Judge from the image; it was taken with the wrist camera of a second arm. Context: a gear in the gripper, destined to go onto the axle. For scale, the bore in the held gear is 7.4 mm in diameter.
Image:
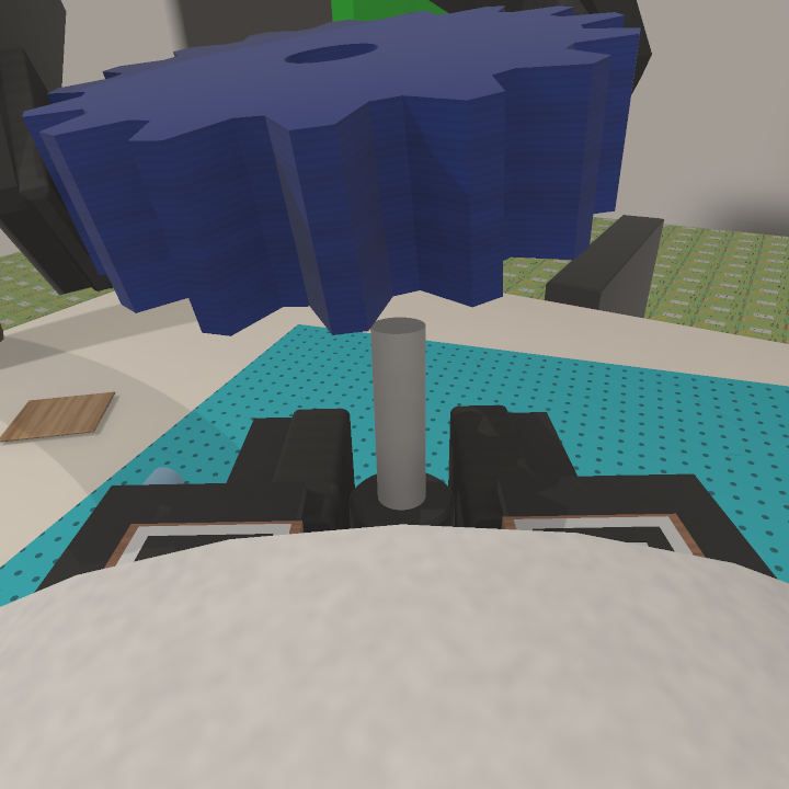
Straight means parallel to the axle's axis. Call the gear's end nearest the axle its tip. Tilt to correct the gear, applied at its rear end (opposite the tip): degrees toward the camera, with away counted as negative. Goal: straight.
-14°

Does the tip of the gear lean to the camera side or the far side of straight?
It leans to the far side, by 14°.

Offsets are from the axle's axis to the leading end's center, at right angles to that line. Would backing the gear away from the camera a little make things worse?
No

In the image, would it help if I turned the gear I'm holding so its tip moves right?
No

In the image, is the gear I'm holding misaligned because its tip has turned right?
Yes

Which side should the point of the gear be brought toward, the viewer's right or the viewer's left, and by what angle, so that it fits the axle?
The viewer's left, 5°

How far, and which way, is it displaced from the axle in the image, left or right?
4.0 mm left

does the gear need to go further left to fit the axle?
no
